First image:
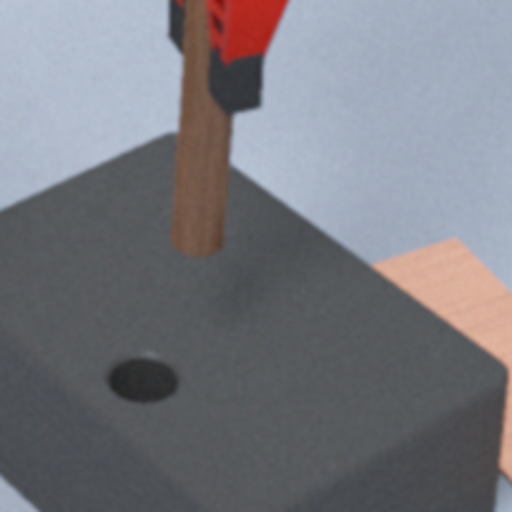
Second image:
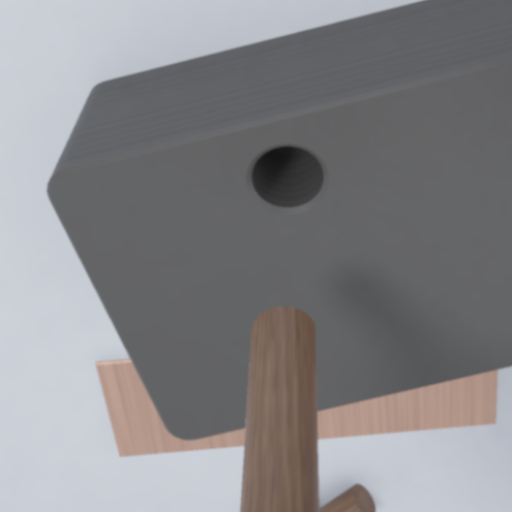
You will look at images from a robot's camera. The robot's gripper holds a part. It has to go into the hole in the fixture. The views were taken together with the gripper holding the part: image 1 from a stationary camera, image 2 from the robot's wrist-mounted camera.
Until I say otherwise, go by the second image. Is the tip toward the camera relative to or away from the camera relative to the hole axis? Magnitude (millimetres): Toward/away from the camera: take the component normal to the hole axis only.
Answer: away, 10.5 mm
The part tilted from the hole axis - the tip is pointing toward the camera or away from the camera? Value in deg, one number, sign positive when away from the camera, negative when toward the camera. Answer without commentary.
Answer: -1
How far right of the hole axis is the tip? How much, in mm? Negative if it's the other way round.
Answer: -0.2
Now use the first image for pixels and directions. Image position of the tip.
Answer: [197, 240]
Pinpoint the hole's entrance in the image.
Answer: [143, 376]
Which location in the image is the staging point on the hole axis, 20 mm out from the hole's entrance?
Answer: [146, 296]
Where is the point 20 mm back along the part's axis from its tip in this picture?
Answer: [203, 155]
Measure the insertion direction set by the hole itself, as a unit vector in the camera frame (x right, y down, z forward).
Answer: [-0.02, 0.90, 0.44]
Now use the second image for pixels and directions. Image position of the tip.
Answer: [283, 330]
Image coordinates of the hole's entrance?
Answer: [287, 180]
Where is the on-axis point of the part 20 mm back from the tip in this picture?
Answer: [281, 423]
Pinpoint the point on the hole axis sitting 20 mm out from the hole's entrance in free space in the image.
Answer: [286, 240]
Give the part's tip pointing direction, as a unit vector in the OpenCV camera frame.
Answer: [-0.08, -0.51, 0.86]
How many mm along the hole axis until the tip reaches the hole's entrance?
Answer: 30.9 mm
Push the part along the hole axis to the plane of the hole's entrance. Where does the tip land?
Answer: [285, 225]
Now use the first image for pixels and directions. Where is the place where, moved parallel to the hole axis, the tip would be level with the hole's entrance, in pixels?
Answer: [192, 365]
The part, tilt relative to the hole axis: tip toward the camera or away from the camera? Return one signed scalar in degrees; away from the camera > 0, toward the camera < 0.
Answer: -1
